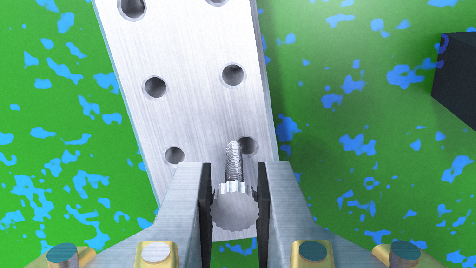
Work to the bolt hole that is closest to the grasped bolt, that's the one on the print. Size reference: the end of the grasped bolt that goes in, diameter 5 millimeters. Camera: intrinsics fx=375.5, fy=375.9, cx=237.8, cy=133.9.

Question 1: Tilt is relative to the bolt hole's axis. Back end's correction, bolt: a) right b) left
b
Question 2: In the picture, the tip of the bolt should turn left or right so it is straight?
right
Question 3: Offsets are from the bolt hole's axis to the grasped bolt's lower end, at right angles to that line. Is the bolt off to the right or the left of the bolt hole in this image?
The left
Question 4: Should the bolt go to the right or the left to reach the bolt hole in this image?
The right
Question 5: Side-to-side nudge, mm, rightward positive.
4 mm
